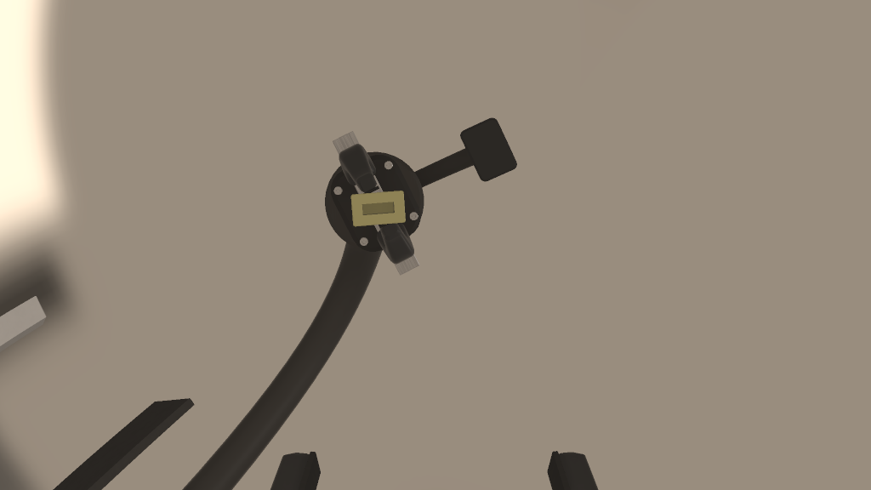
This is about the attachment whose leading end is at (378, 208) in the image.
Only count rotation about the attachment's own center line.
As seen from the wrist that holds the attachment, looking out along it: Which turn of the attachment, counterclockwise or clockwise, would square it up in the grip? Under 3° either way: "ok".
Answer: Clockwise
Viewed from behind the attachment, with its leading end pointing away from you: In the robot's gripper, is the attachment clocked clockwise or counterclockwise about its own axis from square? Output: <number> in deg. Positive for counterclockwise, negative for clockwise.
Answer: 22
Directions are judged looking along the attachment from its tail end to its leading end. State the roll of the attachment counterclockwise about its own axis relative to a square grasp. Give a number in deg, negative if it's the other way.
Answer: 22
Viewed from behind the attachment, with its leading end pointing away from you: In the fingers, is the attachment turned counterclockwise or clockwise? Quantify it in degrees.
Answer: 22° counterclockwise
